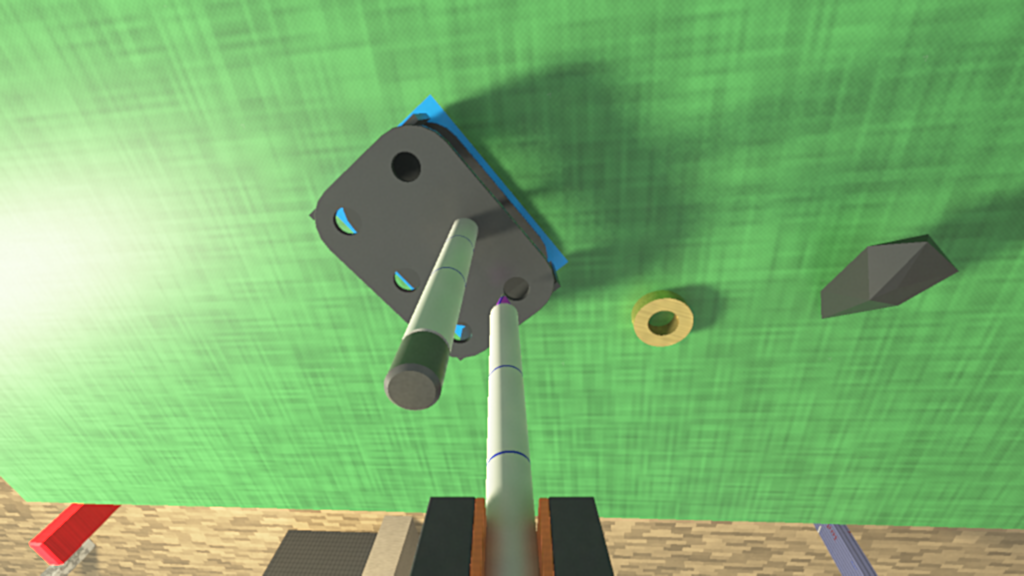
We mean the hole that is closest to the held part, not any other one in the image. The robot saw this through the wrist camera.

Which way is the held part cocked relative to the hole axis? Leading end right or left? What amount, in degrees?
Left, 1.0°
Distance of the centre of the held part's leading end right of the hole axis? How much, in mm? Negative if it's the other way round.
-5.9
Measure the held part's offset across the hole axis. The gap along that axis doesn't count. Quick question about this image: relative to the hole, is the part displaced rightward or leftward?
It's displaced leftward.
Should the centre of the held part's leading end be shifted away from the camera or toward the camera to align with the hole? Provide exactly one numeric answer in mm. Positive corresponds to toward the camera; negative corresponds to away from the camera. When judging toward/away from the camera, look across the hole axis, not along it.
0.1
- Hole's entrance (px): (516, 289)
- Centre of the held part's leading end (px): (503, 294)
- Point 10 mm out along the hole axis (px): (516, 298)
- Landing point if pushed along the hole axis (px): (503, 289)
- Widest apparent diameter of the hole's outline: 26 px
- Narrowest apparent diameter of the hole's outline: 24 px
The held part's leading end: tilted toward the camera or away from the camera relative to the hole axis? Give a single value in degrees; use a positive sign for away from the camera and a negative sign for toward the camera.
-3.9
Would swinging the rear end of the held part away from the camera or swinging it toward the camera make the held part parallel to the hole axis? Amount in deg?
Toward, 3.9°
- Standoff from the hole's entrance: 5.6 mm
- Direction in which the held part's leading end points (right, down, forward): [-0.03, -0.46, 0.89]
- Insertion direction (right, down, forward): [-0.01, -0.39, 0.92]
